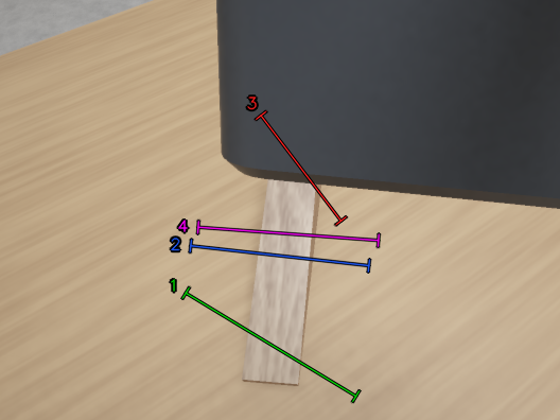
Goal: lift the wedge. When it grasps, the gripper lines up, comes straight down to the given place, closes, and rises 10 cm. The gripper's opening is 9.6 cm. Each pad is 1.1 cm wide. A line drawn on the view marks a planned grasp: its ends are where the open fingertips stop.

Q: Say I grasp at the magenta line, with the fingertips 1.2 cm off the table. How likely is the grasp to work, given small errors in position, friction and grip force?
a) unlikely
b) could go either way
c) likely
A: c
